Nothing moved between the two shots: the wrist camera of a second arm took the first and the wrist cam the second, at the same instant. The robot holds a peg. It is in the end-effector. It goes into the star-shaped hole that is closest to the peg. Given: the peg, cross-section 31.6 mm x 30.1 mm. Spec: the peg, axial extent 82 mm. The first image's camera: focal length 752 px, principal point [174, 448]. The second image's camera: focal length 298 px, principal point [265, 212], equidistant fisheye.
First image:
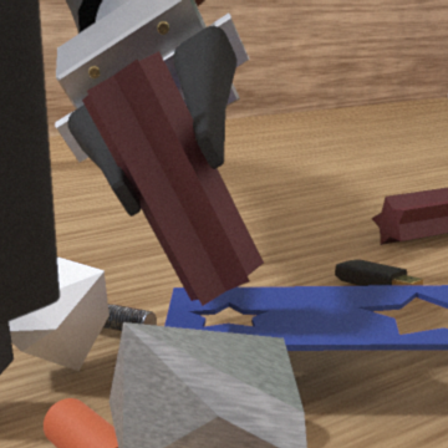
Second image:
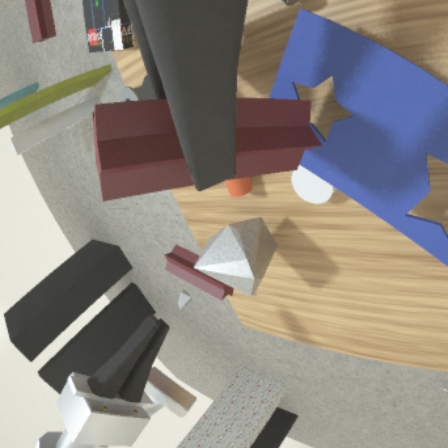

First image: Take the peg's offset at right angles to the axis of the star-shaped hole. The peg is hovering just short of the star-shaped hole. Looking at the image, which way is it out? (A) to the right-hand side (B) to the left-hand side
B
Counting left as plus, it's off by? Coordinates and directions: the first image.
1 mm
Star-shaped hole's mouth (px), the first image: [228, 315]
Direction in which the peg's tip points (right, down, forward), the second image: [0.82, -0.19, 0.55]
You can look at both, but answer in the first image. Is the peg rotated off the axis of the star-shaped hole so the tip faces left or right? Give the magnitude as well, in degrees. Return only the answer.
27° right
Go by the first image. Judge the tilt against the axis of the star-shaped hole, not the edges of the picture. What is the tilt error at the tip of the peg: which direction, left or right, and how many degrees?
Right, 27°
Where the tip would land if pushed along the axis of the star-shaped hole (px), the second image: [309, 122]
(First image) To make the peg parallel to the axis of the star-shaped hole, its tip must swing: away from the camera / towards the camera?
Away
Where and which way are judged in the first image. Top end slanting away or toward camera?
away
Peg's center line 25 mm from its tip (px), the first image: [195, 225]
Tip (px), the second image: [296, 132]
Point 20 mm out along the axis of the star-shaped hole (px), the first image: [229, 265]
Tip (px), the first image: [226, 285]
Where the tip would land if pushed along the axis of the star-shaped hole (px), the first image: [226, 322]
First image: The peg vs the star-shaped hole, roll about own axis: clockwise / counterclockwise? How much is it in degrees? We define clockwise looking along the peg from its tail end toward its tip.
0°
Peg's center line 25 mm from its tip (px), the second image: [247, 134]
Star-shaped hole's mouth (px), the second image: [318, 107]
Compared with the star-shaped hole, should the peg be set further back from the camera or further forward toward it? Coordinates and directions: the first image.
Further back
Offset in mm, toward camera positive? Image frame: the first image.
9 mm
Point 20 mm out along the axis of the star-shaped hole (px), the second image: [299, 120]
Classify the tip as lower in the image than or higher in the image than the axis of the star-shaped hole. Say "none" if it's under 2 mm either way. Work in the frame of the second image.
Lower
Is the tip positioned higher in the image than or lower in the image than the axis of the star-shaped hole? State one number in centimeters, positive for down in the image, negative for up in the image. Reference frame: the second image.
0.8
